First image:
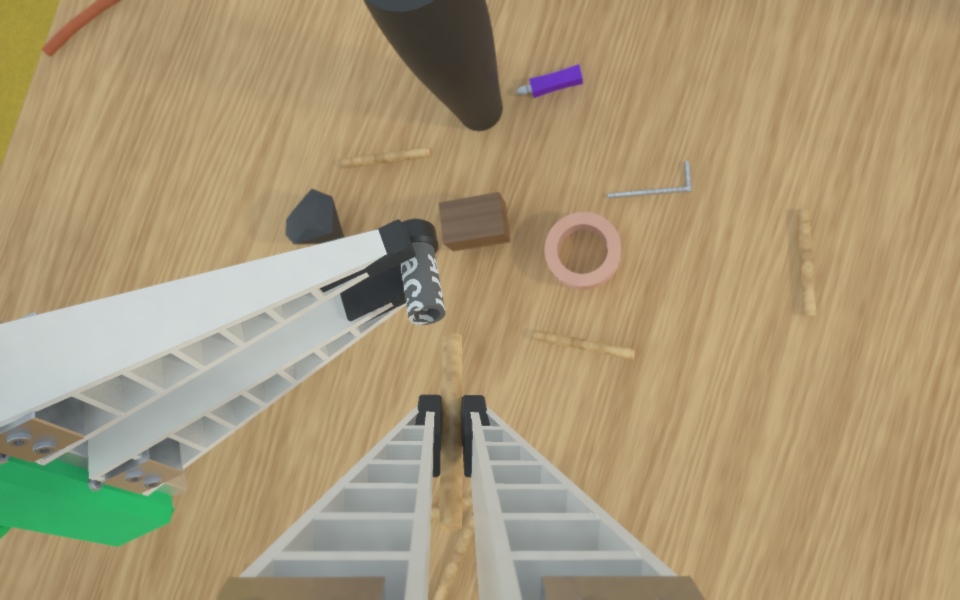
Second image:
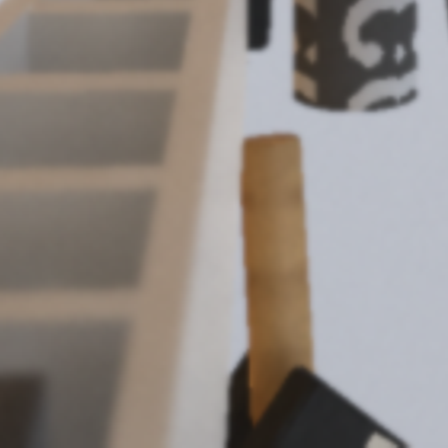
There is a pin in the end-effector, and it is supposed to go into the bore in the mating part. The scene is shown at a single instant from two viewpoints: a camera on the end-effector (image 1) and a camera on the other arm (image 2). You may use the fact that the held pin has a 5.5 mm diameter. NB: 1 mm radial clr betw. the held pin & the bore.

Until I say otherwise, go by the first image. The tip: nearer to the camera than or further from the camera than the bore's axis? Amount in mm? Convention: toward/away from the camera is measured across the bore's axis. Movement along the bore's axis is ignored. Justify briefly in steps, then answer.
The first image: tip at (452, 337), bore at (427, 315)
The second image: tip at (269, 137), bore at (355, 94)
Let g be the gap along the axis, d the offset away from the first image's camera, and s the offset to the right in the first image
s ≈ 6.0 mm
In the first image it looks 7.2 mm out along the axis: 0.86 g + 0.5 d - 0.01 s = 7.2
In the second image it looks -7.4 mm across the axis (right is positive): -0.97 d - 0.24 s = -7.4
Solving: g = 4.9 mm, d = 6.1 mm
Answer: 6.1 mm further
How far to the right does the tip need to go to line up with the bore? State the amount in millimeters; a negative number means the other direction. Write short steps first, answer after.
Tip at (452, 337), bore at (427, 315)
Gap along the axis ≈ 4.9 mm
Pushed straight in, it lands at (449, 322)
Its miss has a component of 21.2 px to the right
Scale that way ≈ 3.54 px/mm
Offset = 21.2 / 3.54 = 6.0 mm
Answer: -6.0
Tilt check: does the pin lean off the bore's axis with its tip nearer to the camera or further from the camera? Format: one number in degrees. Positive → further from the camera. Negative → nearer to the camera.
1
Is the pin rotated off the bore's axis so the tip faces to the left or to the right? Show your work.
Tip at (452, 337)
50 mm back along its center line: (450, 517)
If it were straight, that would be at (485, 514)
The difference has a component of 34.7 px to the left
At about 4.11 px/mm, that's 34.7 / 4.11 = 8.4 mm
Its back end leans asin(8.4 / 50) = 10° that way, so its tip points to the right
Answer: right
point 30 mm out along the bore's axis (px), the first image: (443, 415)
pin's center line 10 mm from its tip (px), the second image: (275, 258)
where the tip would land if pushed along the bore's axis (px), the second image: (268, 81)
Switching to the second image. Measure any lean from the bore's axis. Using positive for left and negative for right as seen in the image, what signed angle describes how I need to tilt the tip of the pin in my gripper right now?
-3°
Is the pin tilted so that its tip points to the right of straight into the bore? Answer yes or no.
no
